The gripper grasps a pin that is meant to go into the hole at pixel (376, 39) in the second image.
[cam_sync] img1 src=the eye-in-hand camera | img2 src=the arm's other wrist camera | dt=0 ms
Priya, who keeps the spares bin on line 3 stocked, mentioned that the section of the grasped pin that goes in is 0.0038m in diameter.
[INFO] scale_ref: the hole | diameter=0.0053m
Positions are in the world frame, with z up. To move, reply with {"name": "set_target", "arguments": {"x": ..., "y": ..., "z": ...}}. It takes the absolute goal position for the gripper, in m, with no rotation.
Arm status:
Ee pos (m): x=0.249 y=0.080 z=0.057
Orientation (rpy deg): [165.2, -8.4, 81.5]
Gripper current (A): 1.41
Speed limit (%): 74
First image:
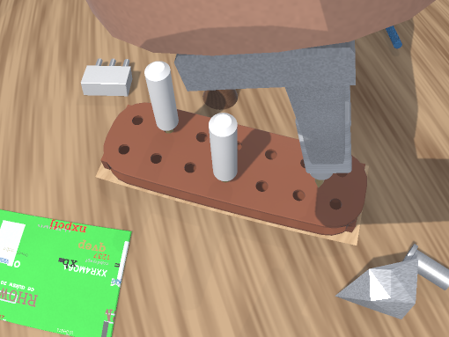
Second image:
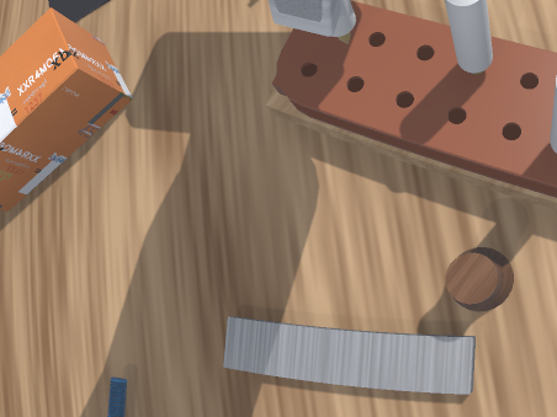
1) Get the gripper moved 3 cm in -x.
{"name": "set_target", "arguments": {"x": 0.219, "y": 0.080, "z": 0.057}}
